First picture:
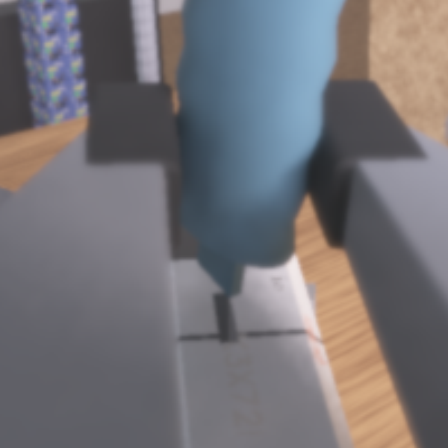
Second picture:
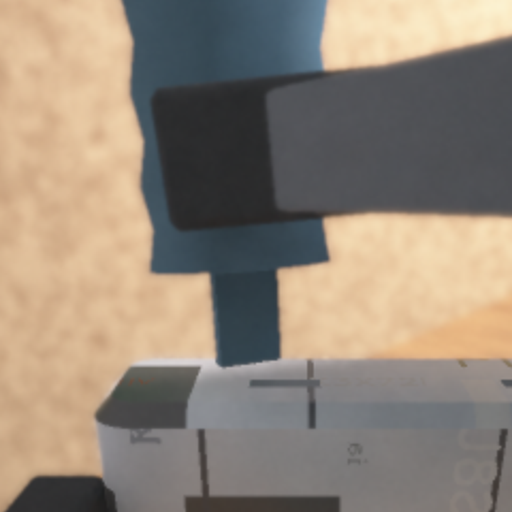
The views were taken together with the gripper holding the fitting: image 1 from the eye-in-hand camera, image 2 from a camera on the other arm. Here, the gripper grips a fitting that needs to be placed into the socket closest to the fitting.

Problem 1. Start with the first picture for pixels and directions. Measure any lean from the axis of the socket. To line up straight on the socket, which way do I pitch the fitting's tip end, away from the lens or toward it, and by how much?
Away from the lens, 2.6°

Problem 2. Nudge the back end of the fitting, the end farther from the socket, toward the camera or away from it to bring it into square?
Toward the camera

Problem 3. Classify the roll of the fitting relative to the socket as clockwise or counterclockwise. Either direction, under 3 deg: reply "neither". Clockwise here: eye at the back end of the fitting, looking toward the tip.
counterclockwise

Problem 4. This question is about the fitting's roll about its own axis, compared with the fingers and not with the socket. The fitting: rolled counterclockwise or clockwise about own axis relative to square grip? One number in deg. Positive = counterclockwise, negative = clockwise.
30.0

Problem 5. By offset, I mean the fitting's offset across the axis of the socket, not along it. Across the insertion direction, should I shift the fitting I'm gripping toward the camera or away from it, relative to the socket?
I should shift it toward the camera.

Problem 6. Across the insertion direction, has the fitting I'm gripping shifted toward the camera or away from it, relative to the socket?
It has shifted away from the camera.

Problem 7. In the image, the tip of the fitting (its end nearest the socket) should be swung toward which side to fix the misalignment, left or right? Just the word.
right

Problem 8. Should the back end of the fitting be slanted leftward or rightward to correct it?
It should be slanted leftward.
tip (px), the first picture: (218, 278)
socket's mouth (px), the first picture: (225, 316)
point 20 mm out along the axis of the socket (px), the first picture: (231, 155)
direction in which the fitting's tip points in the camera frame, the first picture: [-0.07, 0.86, 0.50]
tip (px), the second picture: (249, 362)
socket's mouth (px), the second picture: (284, 383)
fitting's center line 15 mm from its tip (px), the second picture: (238, 182)
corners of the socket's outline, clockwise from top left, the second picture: (250, 380), (320, 380), (320, 386), (248, 386)
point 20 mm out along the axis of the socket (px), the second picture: (282, 143)
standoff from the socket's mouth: 2 mm
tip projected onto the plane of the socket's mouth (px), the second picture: (250, 384)
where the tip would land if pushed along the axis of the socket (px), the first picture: (217, 293)

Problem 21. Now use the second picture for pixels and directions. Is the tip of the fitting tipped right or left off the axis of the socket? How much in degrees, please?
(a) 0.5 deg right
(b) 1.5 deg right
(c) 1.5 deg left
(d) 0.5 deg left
b

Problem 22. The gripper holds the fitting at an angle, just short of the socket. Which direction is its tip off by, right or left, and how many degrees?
Right, 1.5 degrees
